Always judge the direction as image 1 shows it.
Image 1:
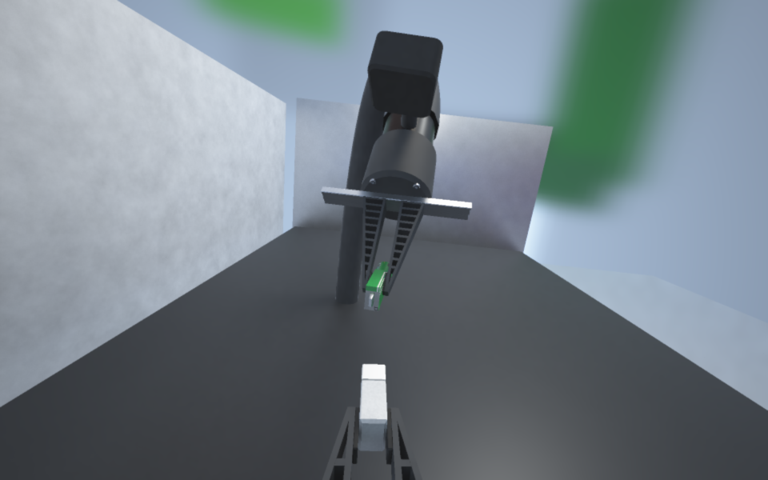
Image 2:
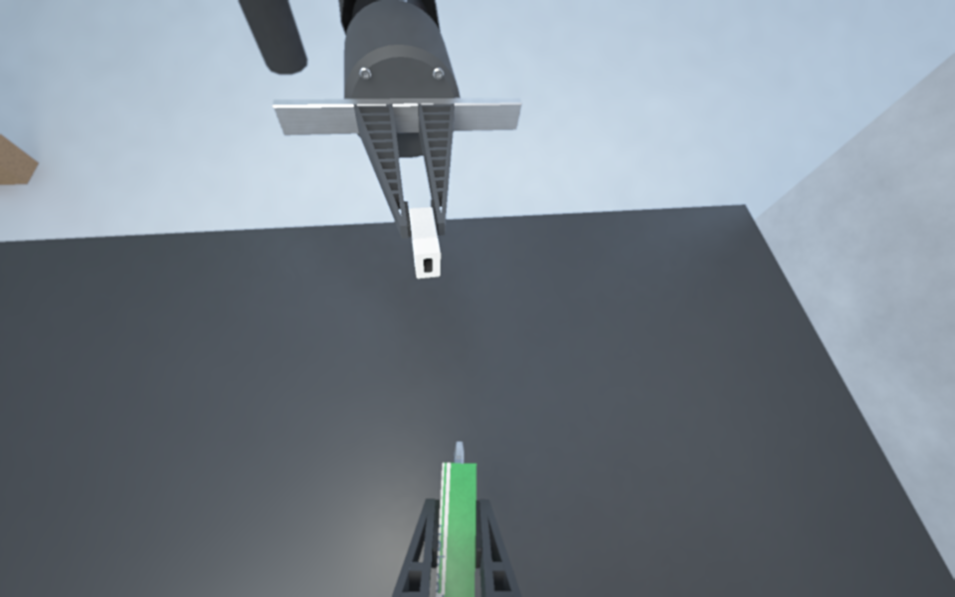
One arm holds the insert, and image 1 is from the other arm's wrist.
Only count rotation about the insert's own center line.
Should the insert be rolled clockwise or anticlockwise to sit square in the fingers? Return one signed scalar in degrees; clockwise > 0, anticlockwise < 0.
0
